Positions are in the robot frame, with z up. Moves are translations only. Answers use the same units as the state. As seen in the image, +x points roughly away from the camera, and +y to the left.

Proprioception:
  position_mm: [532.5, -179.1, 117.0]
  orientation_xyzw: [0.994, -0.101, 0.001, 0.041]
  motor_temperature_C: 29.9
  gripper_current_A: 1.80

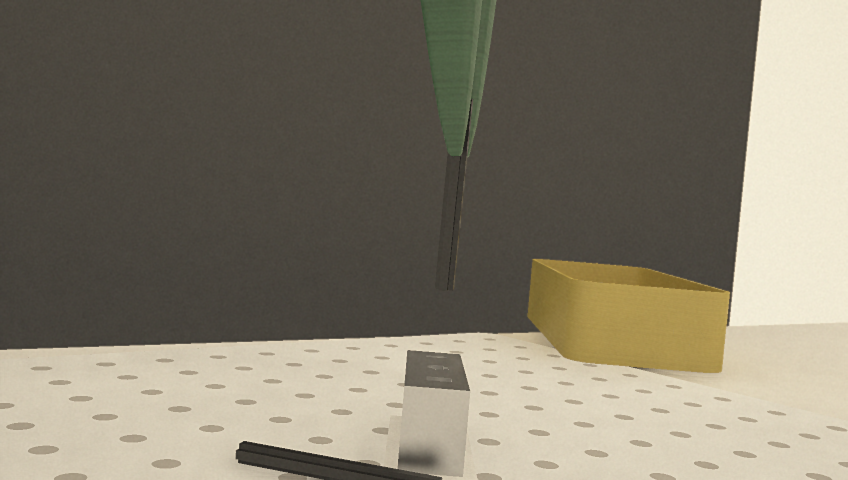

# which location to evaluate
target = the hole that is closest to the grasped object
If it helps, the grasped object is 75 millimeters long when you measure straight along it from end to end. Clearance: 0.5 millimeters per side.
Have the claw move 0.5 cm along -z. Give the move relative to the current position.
[0.0, 0.0, -5.0]
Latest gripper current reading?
1.80 A
